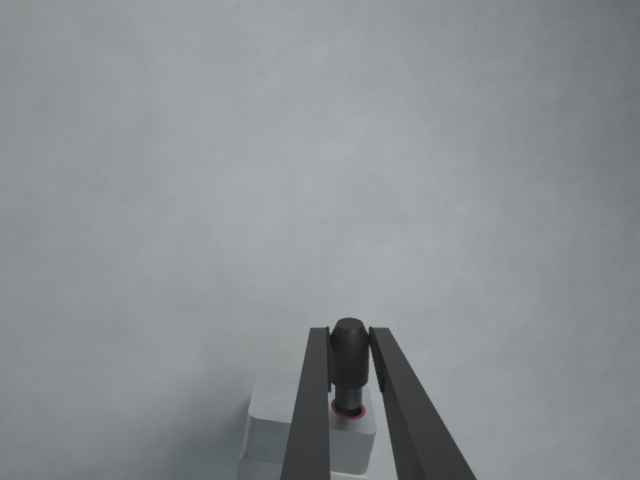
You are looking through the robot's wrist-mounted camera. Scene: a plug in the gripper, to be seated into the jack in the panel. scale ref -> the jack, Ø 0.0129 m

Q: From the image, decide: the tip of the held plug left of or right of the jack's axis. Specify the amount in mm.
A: left, 0.3 mm
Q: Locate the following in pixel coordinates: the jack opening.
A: [348, 407]
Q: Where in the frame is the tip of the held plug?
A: [348, 404]
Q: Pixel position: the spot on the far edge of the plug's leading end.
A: [349, 398]
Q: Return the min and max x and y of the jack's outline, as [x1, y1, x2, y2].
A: [334, 398, 362, 416]
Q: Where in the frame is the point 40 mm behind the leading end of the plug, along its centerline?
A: [349, 325]
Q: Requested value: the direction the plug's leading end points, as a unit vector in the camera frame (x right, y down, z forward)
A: [0.00, 0.96, 0.27]
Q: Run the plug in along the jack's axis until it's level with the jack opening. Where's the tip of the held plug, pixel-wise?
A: [347, 405]
